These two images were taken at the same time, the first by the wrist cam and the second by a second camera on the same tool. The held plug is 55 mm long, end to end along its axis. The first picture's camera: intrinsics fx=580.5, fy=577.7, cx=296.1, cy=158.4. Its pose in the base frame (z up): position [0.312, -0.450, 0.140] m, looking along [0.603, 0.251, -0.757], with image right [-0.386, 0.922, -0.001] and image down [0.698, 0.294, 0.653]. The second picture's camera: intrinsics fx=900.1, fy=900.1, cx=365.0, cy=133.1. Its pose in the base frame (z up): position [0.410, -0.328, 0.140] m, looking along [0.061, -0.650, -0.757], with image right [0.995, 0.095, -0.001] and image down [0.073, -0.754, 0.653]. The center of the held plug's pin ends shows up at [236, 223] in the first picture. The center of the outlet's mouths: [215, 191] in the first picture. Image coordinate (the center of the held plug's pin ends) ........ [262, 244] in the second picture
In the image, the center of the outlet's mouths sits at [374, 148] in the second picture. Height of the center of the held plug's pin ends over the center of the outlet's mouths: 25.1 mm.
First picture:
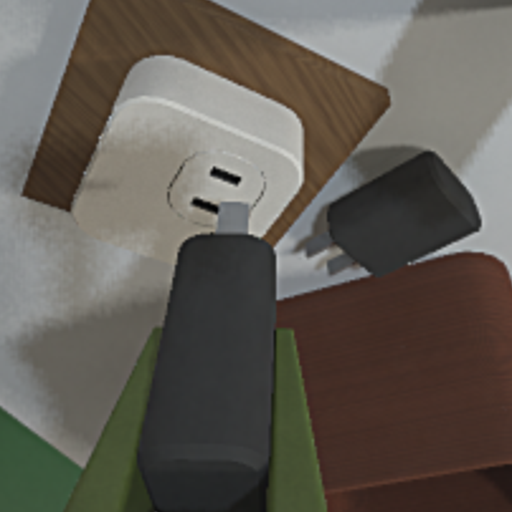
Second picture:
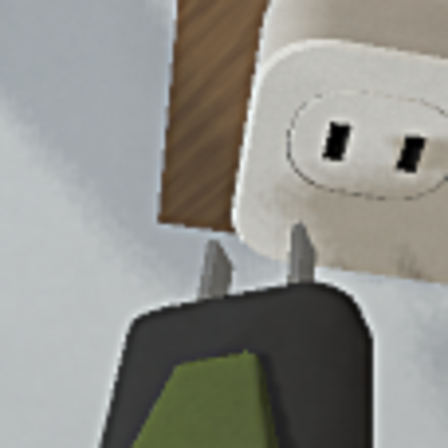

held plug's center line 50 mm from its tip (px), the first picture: [210, 460]
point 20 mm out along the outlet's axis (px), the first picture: [206, 248]
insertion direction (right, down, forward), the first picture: [0.00, -0.65, 0.76]
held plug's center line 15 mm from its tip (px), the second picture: [252, 329]
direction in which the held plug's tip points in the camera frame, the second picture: [0.00, -0.65, 0.76]
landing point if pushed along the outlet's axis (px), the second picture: [275, 130]
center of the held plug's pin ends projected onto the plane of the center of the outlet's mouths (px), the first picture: [244, 151]

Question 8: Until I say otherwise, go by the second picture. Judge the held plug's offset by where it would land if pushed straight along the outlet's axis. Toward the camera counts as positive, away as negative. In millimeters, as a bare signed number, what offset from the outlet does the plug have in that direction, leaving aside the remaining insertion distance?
3

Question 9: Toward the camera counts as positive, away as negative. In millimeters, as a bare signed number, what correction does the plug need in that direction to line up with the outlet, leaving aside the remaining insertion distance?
-3

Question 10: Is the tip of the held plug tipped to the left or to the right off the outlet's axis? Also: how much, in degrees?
0°

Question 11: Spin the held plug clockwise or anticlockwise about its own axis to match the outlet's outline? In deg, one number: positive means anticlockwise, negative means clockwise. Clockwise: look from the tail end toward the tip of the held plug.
-28
